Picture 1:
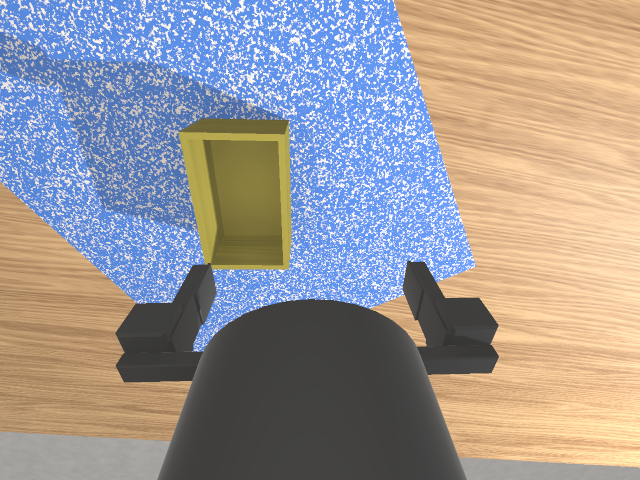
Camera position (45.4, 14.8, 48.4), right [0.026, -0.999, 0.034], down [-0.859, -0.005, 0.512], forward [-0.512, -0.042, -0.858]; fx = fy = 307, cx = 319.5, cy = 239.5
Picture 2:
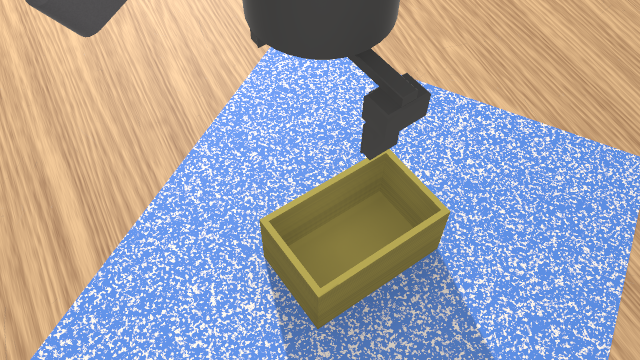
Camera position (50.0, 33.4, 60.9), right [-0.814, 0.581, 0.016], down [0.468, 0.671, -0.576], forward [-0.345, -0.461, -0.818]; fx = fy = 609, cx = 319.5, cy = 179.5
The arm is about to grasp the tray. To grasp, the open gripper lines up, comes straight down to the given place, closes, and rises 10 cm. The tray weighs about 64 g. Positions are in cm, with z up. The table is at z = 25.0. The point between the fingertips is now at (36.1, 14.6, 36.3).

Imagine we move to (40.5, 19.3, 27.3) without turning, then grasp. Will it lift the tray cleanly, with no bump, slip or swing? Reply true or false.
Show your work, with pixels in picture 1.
Open fingertips: (168, 140) and (310, 140)
Their height above the table: 2.3 cm
Way in: clear.
The fingers overlap it by 2.3 cm from their tips.
Width at the pads: 6.0 cm
Once gripped, the pads press on it head-on.
Weight: about 64 g
Center of mass: (247, 193), 4.2 cm horizontally from the middle of where it's gripped
The pads can hold that.
Answer: true

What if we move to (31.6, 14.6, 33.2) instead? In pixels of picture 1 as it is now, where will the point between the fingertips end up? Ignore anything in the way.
(309, 301)

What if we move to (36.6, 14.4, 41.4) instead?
(318, 357)

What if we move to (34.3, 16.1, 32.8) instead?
(284, 265)

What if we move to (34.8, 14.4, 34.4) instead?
(313, 275)
